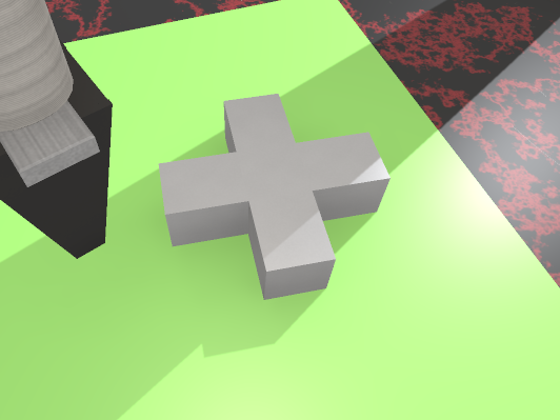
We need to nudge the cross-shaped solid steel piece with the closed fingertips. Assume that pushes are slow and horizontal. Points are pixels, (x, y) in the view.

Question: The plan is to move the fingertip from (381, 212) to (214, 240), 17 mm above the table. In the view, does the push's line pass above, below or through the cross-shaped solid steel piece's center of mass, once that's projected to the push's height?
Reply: Below it

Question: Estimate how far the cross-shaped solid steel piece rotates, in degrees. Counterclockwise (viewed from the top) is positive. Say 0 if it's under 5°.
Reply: -44
